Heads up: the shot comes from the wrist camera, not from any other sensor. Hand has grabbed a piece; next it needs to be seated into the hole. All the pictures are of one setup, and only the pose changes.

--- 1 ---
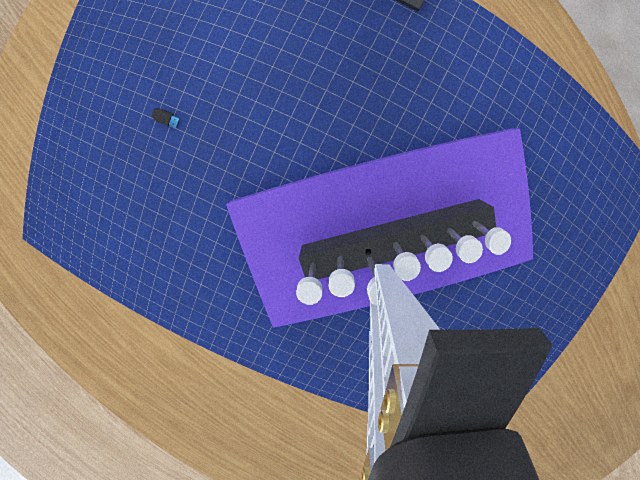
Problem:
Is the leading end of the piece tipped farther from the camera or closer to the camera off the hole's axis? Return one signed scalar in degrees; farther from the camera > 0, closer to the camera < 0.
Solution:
6

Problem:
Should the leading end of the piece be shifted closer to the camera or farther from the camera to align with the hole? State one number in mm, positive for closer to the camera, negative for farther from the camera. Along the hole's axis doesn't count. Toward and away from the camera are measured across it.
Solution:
2
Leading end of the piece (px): (370, 259)
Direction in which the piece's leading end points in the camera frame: [0.03, -0.21, 0.98]

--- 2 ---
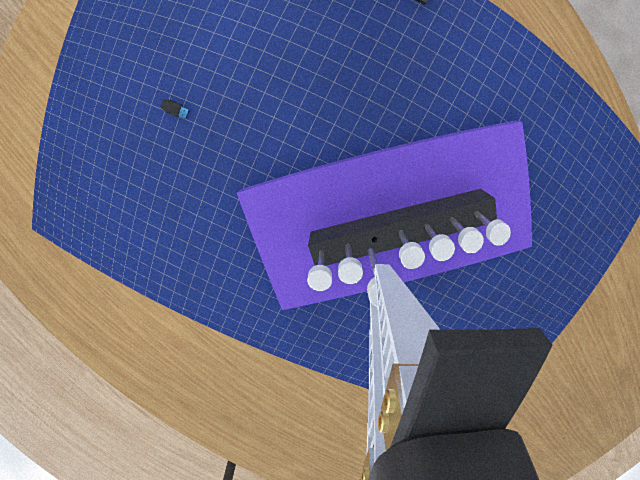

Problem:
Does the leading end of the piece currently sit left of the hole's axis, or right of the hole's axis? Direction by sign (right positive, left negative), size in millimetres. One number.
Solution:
-4

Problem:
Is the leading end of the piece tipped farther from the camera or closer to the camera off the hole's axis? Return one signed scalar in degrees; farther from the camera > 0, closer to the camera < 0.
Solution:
5

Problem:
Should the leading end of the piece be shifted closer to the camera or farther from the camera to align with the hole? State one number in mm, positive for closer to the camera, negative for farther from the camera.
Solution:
-2
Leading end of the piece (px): (370, 251)
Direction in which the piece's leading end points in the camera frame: [0.04, -0.31, 0.95]
